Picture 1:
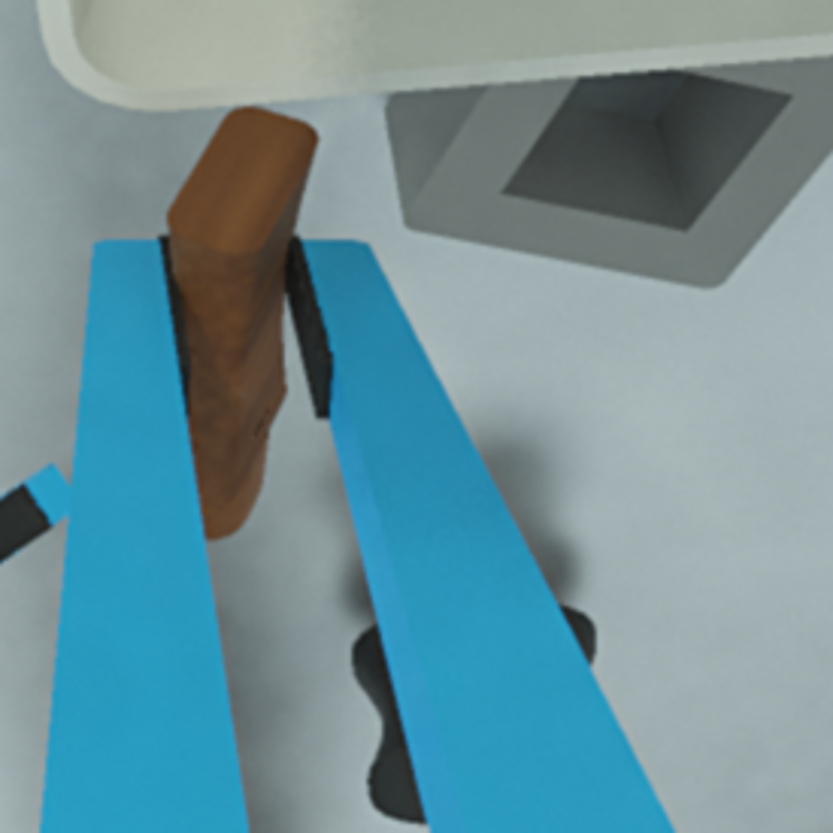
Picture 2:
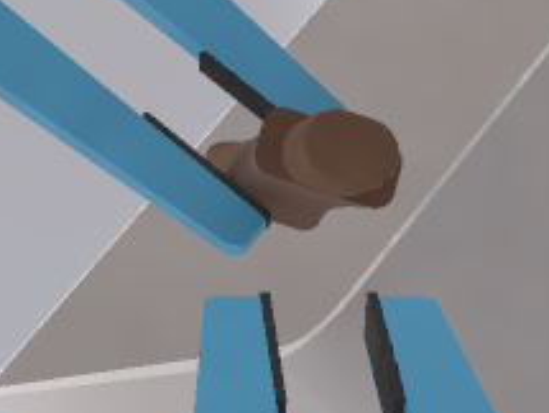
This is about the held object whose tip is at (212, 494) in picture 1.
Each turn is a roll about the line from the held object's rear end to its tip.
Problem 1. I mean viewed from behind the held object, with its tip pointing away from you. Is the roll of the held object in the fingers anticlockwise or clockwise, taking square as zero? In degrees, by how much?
Clockwise, 26°

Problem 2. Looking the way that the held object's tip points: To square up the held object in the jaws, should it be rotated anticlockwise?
Yes

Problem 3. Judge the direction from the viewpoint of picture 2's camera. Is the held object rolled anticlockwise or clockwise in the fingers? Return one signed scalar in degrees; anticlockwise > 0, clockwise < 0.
26
